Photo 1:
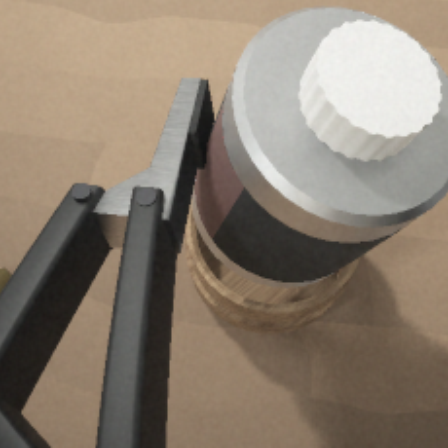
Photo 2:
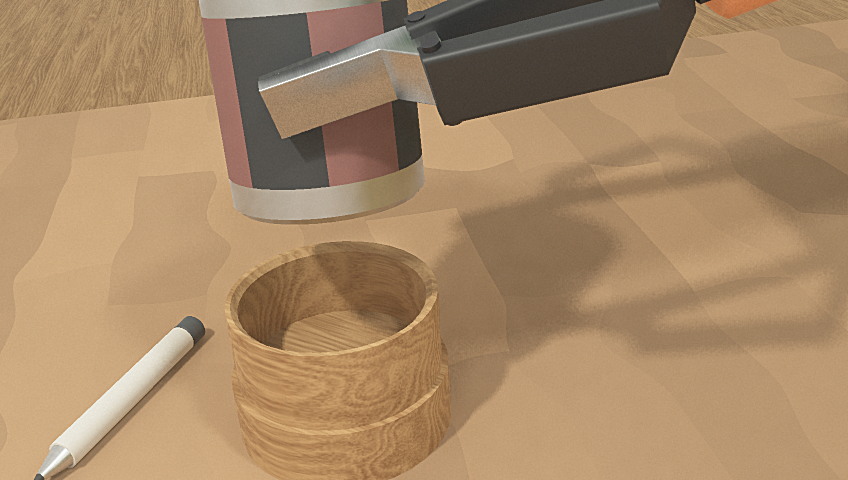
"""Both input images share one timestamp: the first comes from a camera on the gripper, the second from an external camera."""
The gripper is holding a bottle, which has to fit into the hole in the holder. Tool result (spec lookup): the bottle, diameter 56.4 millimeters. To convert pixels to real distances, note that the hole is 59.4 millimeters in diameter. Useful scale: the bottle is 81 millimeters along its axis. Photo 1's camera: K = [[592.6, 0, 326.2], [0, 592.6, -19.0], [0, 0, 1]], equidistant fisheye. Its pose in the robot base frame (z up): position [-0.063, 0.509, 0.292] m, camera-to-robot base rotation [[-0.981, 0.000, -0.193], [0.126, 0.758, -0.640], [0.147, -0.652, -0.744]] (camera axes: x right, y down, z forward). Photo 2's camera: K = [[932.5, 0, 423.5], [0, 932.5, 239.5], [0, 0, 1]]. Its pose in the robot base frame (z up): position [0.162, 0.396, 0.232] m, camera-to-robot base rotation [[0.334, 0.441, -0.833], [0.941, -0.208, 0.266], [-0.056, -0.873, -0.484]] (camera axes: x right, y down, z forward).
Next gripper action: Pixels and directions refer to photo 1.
Tilt the bottle's upper end 10° to the left and 2° nearer to the camera, pivoting on its lower end. Move the bottle 3 mm further from the camera. Then guide it straight in.
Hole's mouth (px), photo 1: [276, 225]
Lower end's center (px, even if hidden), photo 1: [278, 203]
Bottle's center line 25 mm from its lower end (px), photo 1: [301, 175]
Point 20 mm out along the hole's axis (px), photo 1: [280, 208]
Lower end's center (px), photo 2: [330, 196]
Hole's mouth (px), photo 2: [331, 293]
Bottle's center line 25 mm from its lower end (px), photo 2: [319, 112]
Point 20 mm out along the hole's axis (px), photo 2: [324, 237]
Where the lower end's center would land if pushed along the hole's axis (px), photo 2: [341, 293]
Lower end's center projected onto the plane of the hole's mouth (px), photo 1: [271, 233]
